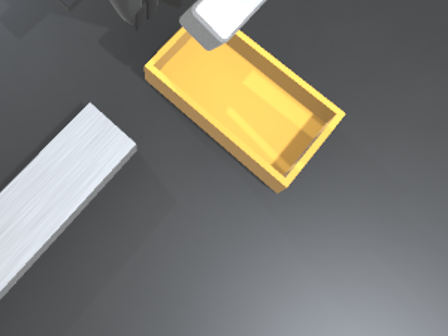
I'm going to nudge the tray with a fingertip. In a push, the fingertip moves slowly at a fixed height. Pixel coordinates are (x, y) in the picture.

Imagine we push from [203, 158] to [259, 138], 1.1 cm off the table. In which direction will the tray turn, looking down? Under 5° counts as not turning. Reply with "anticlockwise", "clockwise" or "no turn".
anticlockwise
